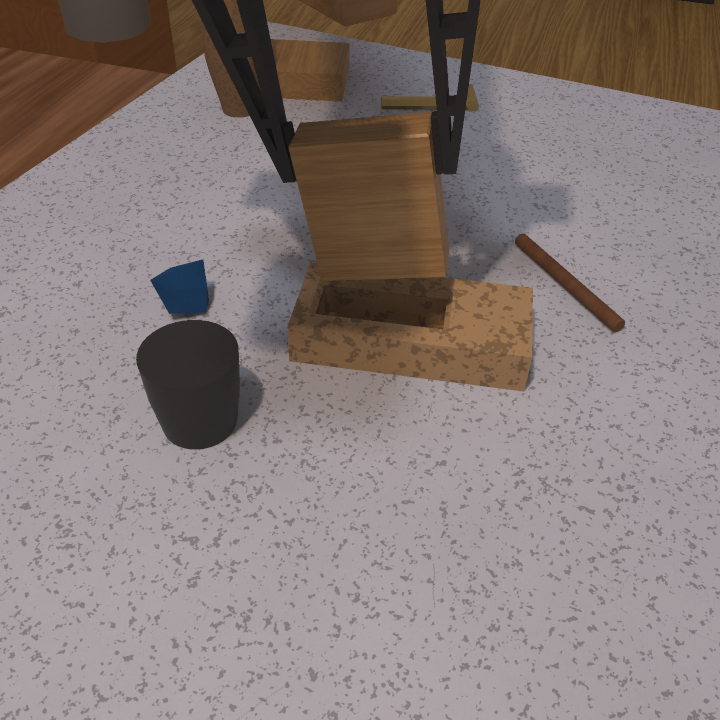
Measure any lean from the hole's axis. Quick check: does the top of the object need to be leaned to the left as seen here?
No.
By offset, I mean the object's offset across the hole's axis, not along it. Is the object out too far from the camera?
Yes
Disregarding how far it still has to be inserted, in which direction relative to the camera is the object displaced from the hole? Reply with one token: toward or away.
away
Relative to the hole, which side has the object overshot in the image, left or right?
Right
